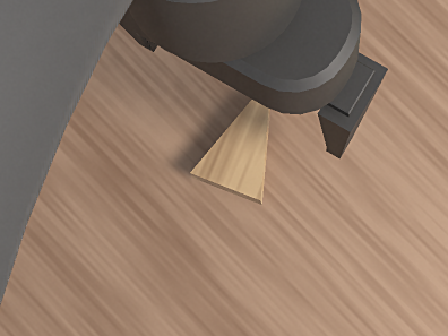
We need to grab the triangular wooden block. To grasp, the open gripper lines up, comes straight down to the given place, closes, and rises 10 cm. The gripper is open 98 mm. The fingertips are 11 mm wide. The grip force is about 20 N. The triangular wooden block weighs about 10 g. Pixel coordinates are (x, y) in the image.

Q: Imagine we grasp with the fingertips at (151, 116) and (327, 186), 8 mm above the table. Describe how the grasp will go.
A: It's held firmly, and lifts cleanly.
